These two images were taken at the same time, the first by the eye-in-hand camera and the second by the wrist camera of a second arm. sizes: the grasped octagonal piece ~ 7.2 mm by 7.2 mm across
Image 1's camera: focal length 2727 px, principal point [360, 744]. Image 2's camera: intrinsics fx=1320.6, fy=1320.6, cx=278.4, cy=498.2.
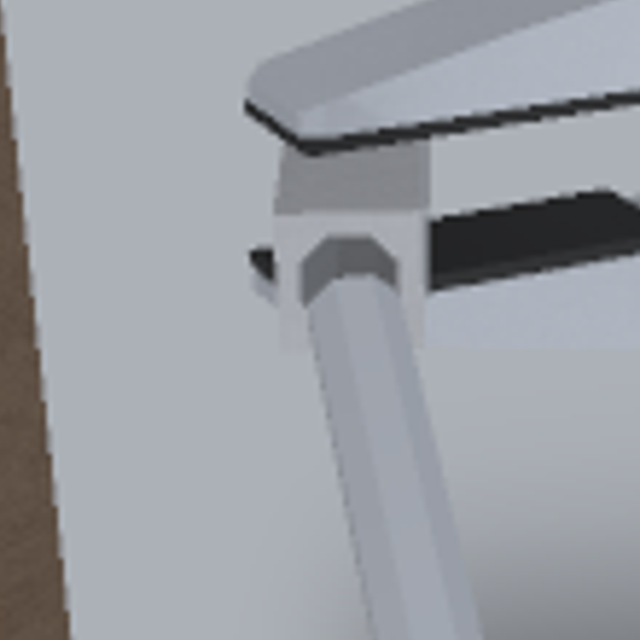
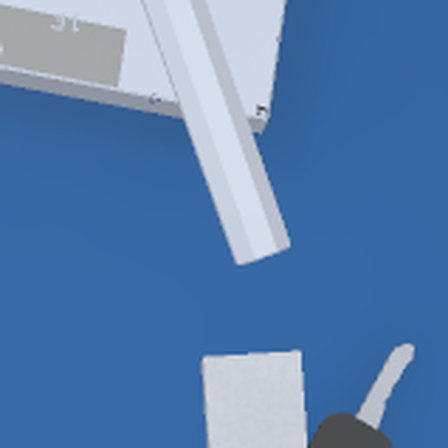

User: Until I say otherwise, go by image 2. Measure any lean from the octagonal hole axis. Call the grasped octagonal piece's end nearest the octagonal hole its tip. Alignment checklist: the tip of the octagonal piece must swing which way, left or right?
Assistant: left
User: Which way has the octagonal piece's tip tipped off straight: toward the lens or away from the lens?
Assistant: Away from the lens, by 11°.
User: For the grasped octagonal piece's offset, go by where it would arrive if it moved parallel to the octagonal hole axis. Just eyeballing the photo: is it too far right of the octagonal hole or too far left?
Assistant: It's too far right.
